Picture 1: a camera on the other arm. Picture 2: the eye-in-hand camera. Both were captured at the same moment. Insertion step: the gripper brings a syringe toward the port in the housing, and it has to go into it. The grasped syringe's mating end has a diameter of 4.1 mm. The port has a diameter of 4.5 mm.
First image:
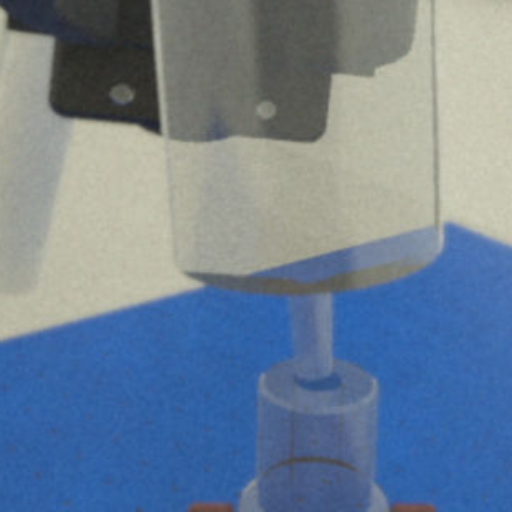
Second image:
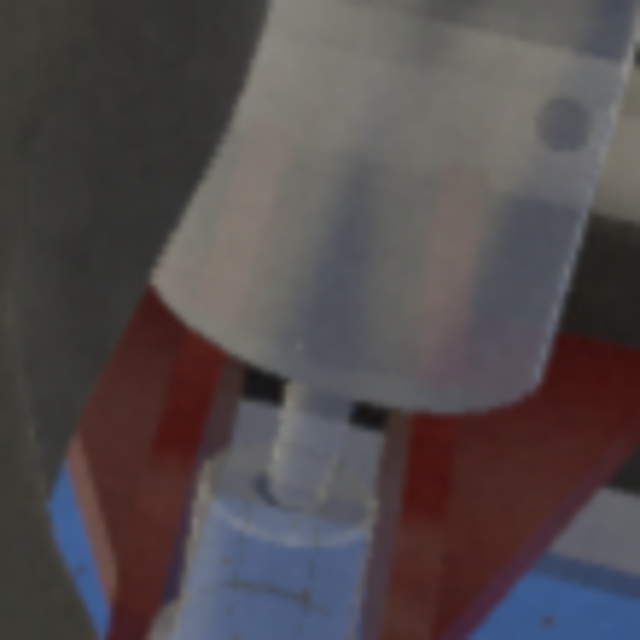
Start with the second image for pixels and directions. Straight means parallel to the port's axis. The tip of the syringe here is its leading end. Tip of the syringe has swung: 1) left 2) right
1

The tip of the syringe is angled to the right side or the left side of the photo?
It is angled to the left side.

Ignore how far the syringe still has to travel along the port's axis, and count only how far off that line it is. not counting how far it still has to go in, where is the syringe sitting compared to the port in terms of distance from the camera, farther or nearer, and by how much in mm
nearer, 1.0 mm

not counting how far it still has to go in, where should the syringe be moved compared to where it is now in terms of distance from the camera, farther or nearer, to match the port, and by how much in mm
farther, 1.0 mm

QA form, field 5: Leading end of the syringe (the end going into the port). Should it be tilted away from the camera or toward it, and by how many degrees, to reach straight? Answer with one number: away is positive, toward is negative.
4°

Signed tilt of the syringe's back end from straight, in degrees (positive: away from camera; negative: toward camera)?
+4°

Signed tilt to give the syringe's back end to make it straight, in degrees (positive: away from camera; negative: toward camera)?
-4°
